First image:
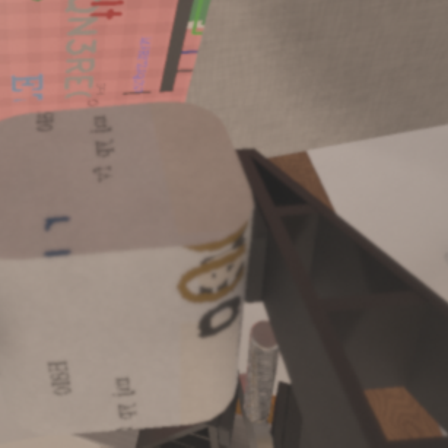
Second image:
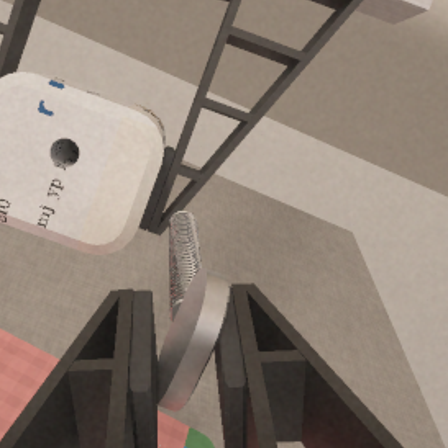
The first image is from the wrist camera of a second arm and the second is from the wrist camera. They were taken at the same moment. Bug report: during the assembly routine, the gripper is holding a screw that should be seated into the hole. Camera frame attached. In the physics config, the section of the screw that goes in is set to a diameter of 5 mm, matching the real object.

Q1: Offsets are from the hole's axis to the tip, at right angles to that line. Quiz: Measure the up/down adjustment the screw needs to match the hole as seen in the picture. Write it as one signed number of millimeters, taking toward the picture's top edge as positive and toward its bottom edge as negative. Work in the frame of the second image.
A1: +12.2 mm

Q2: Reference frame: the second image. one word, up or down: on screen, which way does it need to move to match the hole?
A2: up

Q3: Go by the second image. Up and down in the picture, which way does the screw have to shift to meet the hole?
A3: Up

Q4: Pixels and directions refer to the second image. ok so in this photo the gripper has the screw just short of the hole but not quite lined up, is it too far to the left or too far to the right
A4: too far to the right

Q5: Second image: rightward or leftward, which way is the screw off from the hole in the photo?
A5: rightward

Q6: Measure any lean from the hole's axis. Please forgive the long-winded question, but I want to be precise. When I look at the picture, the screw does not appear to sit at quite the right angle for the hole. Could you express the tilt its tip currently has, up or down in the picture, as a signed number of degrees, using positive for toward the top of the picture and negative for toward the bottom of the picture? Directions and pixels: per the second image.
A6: +11°

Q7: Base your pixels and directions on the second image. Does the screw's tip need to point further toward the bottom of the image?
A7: Yes
